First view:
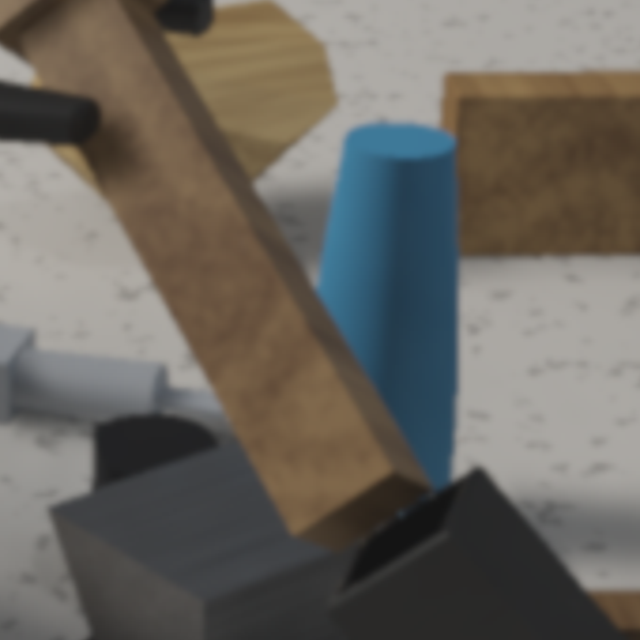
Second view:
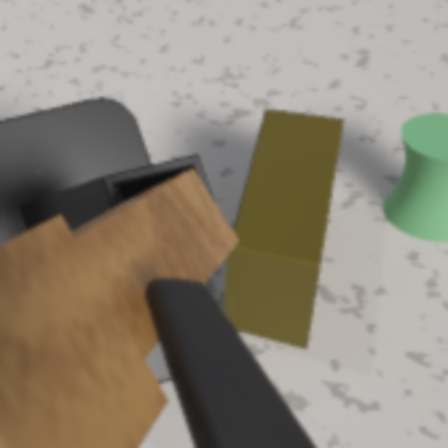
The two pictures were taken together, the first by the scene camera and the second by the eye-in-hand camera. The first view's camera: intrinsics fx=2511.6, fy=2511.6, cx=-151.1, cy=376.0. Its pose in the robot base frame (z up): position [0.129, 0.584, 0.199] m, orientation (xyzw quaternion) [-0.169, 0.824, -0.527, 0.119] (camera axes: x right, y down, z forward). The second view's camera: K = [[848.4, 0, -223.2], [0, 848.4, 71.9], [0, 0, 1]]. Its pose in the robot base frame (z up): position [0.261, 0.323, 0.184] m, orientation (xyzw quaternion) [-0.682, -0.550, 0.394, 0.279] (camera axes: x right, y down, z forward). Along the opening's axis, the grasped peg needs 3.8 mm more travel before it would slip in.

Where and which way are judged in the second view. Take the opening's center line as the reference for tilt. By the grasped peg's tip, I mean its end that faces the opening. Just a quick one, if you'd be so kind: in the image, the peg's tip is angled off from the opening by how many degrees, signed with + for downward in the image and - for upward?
-7°

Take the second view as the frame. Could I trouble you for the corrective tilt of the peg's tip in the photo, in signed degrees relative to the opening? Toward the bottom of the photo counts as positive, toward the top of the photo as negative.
+7°

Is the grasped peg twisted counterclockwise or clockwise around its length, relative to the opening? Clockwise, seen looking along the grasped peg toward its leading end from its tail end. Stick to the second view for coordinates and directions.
Counterclockwise

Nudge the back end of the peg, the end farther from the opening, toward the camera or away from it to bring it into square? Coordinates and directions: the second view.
Away from it

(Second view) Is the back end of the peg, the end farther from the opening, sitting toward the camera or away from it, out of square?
Toward the camera

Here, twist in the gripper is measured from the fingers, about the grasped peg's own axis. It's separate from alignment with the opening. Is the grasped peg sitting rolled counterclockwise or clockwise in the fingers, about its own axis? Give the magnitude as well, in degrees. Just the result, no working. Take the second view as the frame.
Counterclockwise, 32°
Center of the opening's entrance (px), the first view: (401, 535)
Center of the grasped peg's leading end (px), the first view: (364, 512)
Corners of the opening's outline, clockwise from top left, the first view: (368, 537), (463, 477), (437, 532), (339, 594)
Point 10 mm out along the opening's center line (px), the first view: (335, 456)
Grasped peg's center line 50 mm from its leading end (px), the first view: (137, 117)
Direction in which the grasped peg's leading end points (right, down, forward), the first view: [0.39, 0.81, -0.45]
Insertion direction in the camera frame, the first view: [0.65, 0.76, 0.04]
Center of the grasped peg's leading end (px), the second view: (178, 221)
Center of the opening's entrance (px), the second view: (166, 213)
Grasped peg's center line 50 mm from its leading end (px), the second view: (79, 301)
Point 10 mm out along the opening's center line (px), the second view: (190, 209)
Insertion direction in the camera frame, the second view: [0.10, 0.22, 0.97]
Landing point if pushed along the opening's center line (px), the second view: (169, 222)
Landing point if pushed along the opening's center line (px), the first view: (390, 542)

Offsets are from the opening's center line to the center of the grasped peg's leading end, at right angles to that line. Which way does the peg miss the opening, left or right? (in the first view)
left
